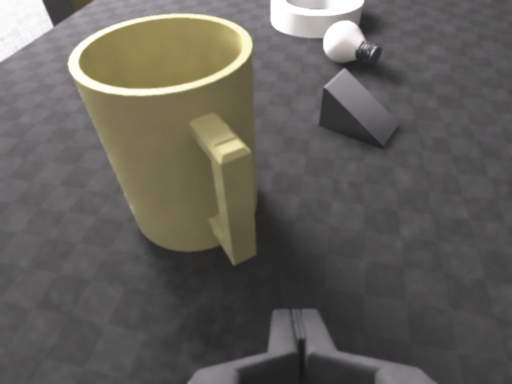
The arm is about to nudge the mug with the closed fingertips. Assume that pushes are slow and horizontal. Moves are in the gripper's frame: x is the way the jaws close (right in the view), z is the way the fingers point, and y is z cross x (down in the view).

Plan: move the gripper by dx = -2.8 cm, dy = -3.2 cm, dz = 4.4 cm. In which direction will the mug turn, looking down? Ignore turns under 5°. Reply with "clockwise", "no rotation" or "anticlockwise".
no rotation

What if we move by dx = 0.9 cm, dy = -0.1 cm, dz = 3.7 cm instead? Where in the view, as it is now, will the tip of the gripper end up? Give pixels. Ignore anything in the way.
[307, 278]

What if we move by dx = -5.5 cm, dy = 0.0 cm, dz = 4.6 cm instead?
[165, 273]

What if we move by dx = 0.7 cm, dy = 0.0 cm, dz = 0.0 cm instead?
[317, 329]

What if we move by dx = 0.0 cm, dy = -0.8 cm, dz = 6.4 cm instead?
[283, 243]

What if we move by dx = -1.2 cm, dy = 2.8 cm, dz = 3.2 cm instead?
[259, 348]

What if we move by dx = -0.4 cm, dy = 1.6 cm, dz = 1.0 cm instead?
[280, 353]

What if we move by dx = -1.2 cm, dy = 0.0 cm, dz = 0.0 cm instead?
[259, 330]

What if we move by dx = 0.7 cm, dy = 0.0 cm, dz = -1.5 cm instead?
[327, 360]
